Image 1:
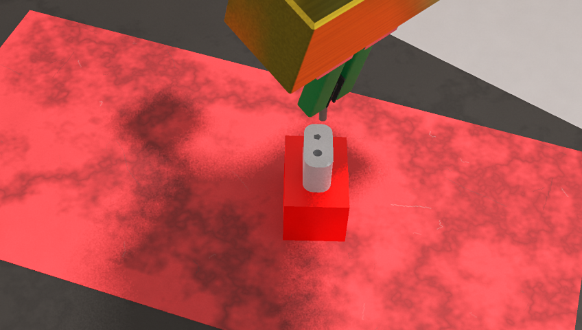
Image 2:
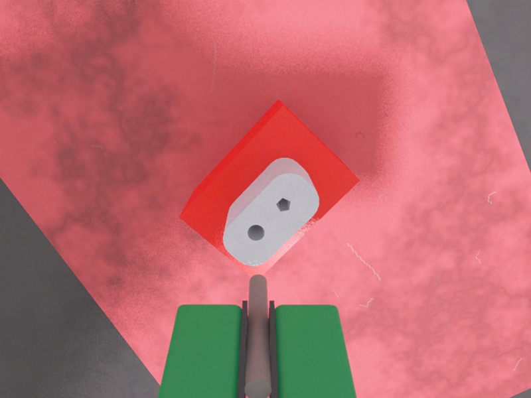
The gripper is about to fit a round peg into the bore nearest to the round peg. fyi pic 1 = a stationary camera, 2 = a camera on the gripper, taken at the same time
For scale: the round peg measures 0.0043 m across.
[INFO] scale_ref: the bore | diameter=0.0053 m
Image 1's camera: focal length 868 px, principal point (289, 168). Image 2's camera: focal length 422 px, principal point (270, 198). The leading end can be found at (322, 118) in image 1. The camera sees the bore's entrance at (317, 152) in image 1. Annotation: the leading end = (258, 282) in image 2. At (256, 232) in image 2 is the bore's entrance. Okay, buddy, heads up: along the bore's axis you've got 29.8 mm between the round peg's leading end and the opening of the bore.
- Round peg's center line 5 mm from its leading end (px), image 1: (323, 112)
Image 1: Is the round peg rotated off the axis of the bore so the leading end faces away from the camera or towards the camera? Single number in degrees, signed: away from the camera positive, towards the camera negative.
0
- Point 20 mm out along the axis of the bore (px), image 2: (255, 260)
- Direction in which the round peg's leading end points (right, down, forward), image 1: [-0.03, 0.63, 0.78]
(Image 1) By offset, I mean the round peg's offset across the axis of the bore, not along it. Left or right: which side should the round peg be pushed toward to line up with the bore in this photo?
left
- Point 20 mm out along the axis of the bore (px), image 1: (319, 129)
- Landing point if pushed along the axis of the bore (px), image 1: (319, 153)
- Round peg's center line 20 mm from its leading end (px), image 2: (258, 331)
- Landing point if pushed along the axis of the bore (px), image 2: (258, 236)
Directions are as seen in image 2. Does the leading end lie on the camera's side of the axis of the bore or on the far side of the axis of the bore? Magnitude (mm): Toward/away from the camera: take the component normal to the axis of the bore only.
1.0 mm to the far side
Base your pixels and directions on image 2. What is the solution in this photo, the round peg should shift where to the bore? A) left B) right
A
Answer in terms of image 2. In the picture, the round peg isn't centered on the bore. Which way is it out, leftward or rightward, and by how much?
Rightward, 0.7 mm
